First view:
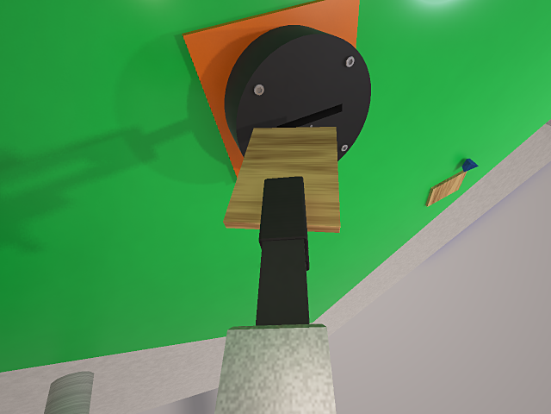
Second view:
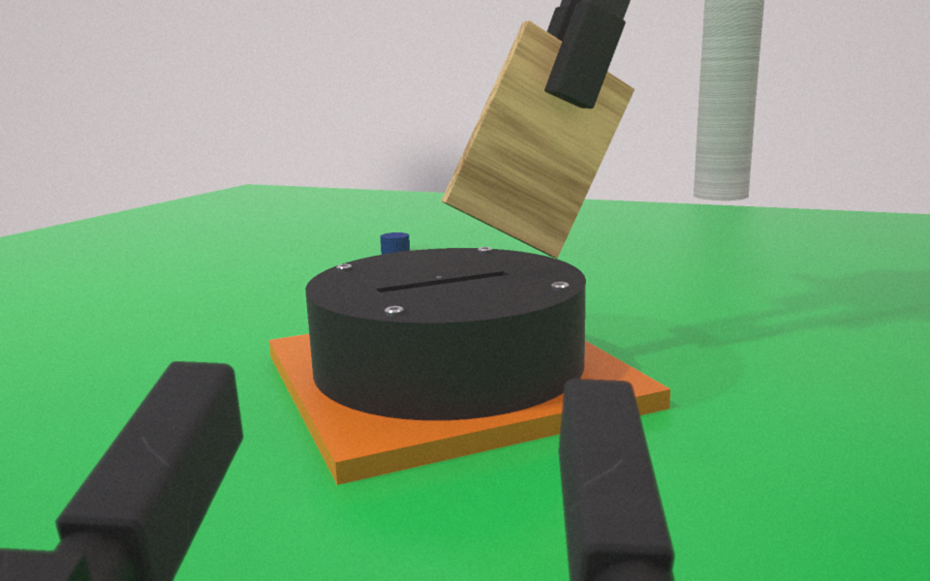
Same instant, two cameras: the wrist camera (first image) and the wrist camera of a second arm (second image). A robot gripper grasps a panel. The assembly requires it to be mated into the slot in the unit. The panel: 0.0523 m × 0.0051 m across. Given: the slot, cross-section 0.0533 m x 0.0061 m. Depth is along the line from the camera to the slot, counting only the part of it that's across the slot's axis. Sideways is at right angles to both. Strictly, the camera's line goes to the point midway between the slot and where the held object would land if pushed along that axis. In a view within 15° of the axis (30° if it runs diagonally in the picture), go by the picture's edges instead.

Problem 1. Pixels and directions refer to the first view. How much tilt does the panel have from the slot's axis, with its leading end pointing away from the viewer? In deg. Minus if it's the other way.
16
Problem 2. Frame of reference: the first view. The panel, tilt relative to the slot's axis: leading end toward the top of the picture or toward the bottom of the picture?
up
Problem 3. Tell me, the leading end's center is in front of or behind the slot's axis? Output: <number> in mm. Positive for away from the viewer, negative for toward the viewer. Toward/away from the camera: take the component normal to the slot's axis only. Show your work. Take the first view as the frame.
The first view: leading end at (294, 130), slot at (310, 118)
The second view: leading end at (500, 230), slot at (444, 281)
Let g be the gap along the axis, d the offset away from the first view's camera, and s the offset downward in the first view
s ≈ 13.2 mm
In the first view it looks -3.3 mm out along the axis: 0.61 g + 0.79 d - 0.05 s = -3.3
In the second view it looks 18.4 mm out along the axis: 0.96 g + 0.15 d + 0.22 s = 18.4
Solving: g = 19.0 mm, d = -18.0 mm
So: -18.0
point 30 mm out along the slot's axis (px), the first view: (332, 137)
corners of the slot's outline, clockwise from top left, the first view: (276, 126), (342, 103), (342, 111), (277, 134)
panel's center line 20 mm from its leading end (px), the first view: (291, 150)
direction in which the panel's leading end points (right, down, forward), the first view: [0.11, -0.78, 0.62]
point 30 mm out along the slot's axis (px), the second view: (441, 204)
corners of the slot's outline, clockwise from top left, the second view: (375, 288), (503, 271), (509, 274), (380, 292)
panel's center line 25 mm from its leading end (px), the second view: (528, 171)
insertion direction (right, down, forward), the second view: [0.03, 0.96, 0.27]
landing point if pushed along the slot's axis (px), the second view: (501, 278)
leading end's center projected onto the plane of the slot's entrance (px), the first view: (282, 118)
